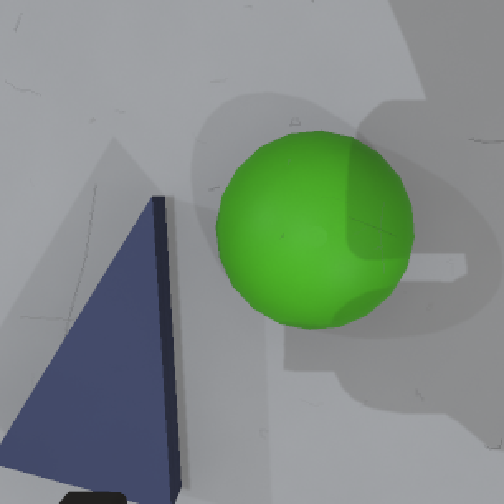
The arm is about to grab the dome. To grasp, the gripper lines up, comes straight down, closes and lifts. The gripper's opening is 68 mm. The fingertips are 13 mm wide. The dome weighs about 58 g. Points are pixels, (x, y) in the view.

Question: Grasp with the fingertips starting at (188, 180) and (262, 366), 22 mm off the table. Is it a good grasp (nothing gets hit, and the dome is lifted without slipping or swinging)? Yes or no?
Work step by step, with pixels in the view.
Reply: Way in: clear.
The fingers overlap it by 2 mm from their tips.
They only catch its edge, so the first finger pushes it aside.
Answer: No
